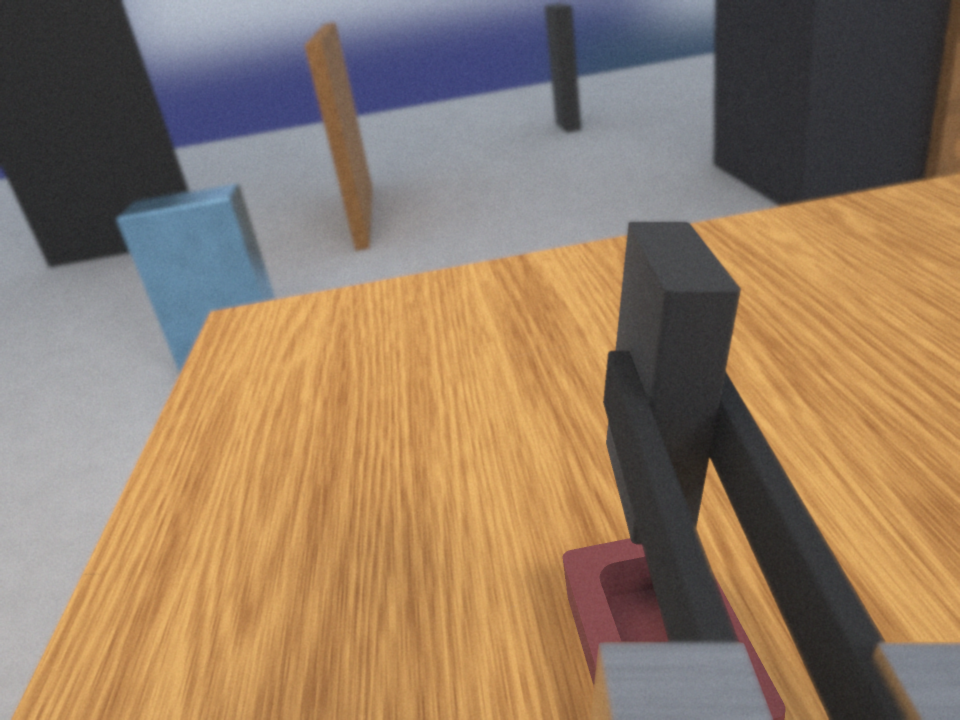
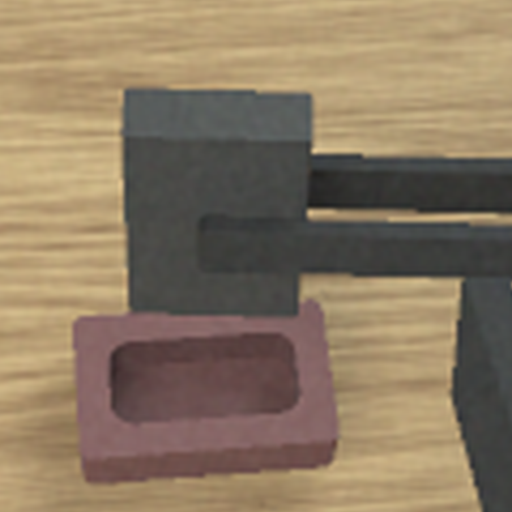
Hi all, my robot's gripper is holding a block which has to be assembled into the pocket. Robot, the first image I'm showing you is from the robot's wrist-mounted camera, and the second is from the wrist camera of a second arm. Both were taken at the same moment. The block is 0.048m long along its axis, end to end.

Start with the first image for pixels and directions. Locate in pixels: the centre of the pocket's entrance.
(659, 622)
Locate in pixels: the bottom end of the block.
(645, 487)
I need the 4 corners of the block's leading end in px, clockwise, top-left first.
(605, 440), (657, 440), (695, 544), (632, 544)
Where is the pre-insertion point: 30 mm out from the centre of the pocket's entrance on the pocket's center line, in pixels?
(655, 519)
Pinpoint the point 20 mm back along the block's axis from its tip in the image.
(658, 399)
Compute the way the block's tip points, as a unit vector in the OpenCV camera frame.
[0.00, 0.88, 0.48]
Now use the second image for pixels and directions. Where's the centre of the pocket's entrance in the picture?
(203, 377)
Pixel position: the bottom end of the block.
(214, 292)
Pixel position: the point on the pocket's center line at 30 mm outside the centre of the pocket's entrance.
(206, 308)
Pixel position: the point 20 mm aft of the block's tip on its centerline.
(215, 223)
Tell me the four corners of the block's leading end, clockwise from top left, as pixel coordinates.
(131, 266), (298, 271), (298, 318), (128, 313)
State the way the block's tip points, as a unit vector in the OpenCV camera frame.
[0.01, 0.60, 0.80]
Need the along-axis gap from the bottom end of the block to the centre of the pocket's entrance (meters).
0.0398
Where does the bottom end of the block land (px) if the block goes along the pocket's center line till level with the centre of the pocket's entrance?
(210, 385)
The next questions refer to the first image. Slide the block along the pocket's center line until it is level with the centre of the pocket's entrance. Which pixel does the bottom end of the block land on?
(652, 628)
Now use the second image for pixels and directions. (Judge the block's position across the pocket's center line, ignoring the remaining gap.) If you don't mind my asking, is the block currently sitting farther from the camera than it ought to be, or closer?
closer
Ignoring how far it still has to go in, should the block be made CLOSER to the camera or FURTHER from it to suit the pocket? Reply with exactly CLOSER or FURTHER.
FURTHER
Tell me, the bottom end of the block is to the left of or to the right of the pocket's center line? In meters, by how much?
0.0014 m right
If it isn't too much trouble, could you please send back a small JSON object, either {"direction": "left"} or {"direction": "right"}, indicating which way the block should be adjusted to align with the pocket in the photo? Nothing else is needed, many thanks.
{"direction": "left"}
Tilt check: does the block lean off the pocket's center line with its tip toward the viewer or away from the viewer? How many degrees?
8° toward
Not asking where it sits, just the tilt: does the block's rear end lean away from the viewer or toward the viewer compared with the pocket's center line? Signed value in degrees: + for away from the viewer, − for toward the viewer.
8
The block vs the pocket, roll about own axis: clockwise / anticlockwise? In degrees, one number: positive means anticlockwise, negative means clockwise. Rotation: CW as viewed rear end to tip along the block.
-7
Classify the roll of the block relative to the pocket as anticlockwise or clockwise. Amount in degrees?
7° clockwise
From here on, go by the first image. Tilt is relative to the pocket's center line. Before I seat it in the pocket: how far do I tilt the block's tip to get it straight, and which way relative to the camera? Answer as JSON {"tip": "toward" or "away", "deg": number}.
{"tip": "away", "deg": 2}
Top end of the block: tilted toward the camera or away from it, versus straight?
Away
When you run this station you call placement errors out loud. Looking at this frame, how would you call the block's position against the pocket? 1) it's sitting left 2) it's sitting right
1
